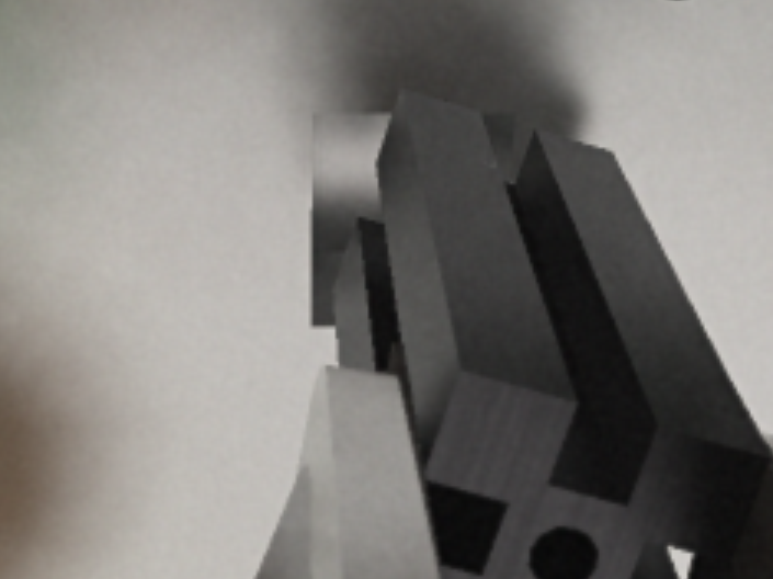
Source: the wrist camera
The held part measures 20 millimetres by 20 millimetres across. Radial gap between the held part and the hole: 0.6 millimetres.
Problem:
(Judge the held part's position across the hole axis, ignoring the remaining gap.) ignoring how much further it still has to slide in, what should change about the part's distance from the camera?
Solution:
make it farther
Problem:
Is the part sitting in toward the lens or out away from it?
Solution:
in
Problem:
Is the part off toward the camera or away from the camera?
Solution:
toward the camera
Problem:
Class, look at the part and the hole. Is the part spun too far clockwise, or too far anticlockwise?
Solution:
clockwise
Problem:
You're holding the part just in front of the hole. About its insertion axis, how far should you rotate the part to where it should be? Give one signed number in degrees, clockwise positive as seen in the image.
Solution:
-17°
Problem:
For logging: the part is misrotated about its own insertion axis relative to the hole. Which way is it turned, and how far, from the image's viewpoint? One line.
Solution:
clockwise 17 degrees
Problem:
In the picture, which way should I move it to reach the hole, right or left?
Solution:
left
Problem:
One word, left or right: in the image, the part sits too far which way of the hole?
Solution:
right
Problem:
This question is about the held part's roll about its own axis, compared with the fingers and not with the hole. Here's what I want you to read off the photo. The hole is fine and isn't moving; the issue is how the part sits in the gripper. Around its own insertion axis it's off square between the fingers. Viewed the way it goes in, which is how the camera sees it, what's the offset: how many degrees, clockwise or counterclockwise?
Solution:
7 degrees clockwise
